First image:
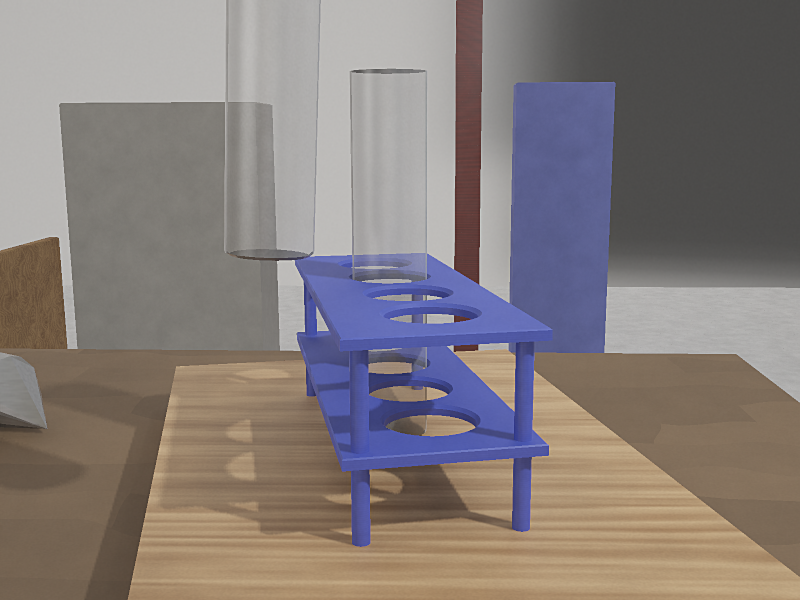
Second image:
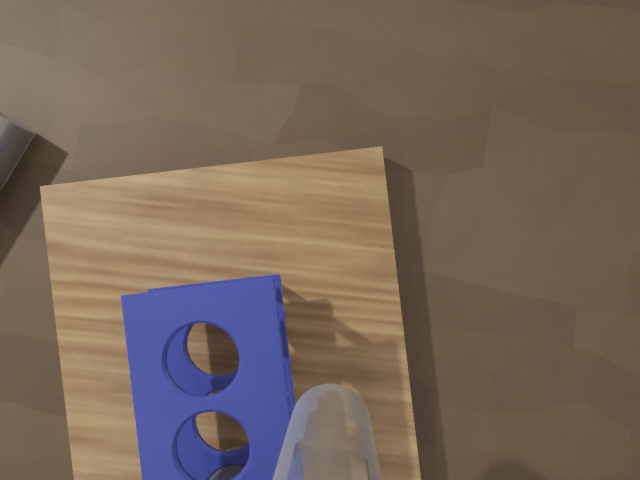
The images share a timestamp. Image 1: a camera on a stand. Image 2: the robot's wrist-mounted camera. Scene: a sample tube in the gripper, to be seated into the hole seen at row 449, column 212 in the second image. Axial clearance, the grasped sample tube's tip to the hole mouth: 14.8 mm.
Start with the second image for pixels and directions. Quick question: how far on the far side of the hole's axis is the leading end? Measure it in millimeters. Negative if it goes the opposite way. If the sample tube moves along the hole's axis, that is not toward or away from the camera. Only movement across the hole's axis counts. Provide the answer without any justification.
-24.3
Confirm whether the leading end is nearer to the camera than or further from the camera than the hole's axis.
Nearer
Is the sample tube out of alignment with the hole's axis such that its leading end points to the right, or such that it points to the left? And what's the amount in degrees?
3° right
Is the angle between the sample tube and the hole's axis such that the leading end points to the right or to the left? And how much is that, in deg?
3° right
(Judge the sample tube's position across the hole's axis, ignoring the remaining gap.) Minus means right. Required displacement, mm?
37.9 mm
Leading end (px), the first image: (269, 254)
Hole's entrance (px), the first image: (407, 292)
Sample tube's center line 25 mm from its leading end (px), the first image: (270, 169)
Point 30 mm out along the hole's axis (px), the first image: (407, 198)
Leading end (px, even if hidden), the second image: (330, 422)
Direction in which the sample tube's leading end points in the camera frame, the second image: [0.05, 0.00, 1.00]
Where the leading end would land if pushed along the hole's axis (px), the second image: (329, 409)
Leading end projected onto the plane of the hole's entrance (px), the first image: (271, 303)
